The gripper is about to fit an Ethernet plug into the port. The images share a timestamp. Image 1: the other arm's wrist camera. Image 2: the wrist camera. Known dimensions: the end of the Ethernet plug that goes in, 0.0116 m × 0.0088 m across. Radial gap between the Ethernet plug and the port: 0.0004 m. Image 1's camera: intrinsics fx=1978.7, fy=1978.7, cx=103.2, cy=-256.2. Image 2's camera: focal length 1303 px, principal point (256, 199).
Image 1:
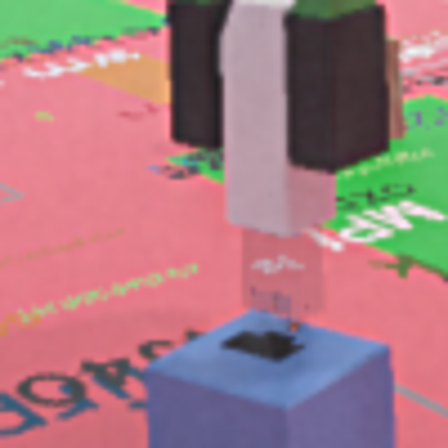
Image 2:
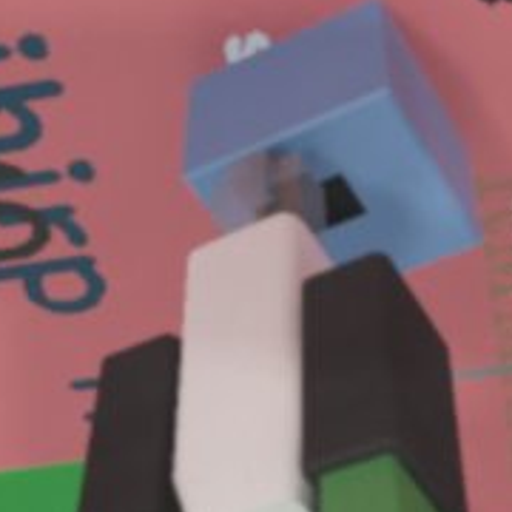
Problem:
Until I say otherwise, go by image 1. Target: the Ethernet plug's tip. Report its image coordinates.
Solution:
(283, 309)

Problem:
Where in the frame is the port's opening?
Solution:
(261, 346)

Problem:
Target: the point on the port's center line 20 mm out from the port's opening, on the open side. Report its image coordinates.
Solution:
(254, 223)

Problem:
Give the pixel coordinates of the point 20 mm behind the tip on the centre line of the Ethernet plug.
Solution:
(281, 189)

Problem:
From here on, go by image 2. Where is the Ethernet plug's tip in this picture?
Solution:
(268, 187)

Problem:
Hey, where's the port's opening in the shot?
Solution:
(310, 211)

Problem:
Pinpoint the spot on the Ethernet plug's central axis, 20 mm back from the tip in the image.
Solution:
(268, 303)

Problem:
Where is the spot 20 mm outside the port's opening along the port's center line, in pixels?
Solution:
(313, 328)

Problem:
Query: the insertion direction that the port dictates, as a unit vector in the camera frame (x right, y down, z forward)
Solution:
[0.01, -0.65, 0.76]

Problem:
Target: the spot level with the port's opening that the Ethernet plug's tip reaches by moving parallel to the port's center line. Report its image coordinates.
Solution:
(268, 171)

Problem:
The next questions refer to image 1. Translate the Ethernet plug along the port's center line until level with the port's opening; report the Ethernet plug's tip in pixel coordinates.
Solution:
(284, 327)

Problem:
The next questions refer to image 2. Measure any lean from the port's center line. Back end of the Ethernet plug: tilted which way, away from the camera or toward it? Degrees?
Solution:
Toward the camera, 2°

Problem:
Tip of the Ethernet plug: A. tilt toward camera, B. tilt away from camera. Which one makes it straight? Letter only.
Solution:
A

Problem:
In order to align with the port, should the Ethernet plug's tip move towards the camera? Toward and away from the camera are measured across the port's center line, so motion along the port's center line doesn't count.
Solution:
No

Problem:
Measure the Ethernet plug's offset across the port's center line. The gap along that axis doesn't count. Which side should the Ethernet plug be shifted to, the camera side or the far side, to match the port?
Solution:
The far side, 6 mm.

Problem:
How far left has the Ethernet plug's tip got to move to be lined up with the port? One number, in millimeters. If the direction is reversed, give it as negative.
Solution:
-5

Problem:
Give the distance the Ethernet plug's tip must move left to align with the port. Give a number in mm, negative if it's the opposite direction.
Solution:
-5

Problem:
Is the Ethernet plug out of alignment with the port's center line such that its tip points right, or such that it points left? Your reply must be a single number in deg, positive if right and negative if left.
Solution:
-1

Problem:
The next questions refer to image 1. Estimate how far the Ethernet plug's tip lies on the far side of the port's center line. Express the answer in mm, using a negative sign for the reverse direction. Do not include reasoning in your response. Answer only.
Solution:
7

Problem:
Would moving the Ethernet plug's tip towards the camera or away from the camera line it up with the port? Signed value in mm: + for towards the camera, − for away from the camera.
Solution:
7
